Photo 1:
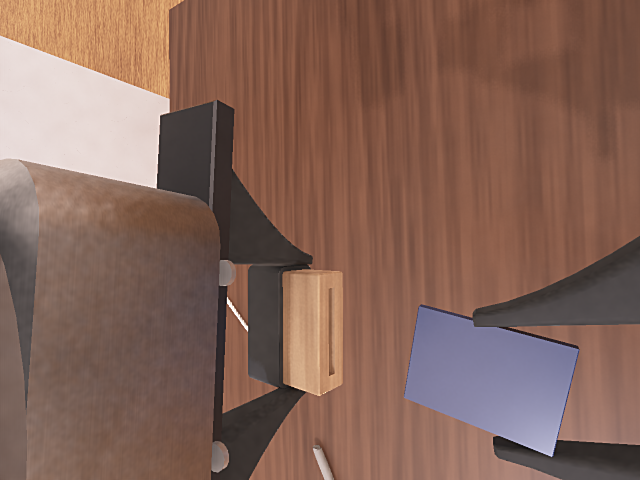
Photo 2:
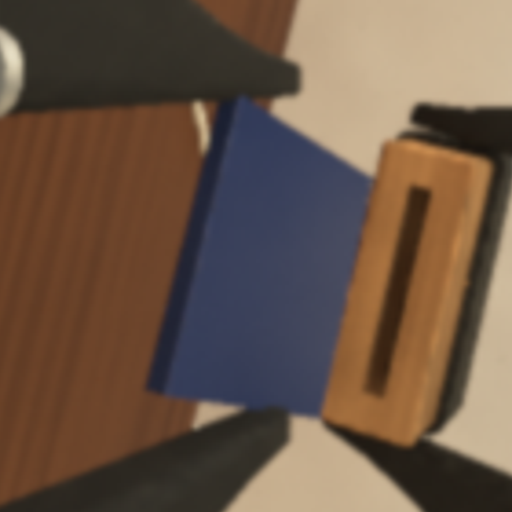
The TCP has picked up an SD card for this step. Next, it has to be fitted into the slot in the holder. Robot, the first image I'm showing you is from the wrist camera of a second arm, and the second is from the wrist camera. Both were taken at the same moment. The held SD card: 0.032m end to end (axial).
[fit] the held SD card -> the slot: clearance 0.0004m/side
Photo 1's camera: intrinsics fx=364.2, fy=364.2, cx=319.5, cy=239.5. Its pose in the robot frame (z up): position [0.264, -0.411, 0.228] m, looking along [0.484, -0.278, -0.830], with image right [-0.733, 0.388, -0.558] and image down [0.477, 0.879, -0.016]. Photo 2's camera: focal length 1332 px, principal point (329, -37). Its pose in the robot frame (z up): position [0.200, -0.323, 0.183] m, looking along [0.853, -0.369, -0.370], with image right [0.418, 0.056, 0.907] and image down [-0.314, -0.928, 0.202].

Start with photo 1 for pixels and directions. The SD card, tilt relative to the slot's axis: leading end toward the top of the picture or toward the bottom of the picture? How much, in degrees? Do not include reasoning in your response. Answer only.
7° up

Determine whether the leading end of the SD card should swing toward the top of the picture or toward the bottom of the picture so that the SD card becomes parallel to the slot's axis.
Down

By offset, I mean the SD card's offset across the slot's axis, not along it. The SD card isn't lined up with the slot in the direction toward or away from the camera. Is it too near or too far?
Too far

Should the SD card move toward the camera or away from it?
toward

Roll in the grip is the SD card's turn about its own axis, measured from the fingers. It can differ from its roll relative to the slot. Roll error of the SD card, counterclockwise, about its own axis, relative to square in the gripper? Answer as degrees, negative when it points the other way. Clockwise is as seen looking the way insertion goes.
-5

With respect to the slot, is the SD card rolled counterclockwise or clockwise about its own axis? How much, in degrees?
5° counterclockwise

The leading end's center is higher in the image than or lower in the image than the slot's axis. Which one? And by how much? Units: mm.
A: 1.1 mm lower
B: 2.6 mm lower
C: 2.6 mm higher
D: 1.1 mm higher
A

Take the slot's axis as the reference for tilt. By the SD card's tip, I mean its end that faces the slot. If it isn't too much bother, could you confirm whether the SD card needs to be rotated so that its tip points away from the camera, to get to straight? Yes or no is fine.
Yes

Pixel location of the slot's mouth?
(331, 331)

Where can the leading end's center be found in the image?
(411, 351)

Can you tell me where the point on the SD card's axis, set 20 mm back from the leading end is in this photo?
(501, 381)

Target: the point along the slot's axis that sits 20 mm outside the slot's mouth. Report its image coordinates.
(395, 343)

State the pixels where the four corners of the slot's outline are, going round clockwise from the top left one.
(328, 288), (334, 287), (334, 373), (328, 376)

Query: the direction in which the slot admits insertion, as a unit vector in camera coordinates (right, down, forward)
[-0.77, 0.01, 0.64]

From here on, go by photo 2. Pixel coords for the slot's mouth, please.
(396, 290)

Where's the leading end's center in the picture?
(338, 294)

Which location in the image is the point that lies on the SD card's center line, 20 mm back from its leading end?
(256, 262)

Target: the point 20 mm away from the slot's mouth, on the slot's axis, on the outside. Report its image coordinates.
(357, 309)

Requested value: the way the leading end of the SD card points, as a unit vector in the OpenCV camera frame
[0.37, 0.35, 0.86]

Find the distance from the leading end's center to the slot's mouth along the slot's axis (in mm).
23.8

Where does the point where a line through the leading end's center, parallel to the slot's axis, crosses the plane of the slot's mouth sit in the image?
(388, 274)

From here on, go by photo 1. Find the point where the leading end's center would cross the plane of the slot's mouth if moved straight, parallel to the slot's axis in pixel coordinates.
(334, 335)
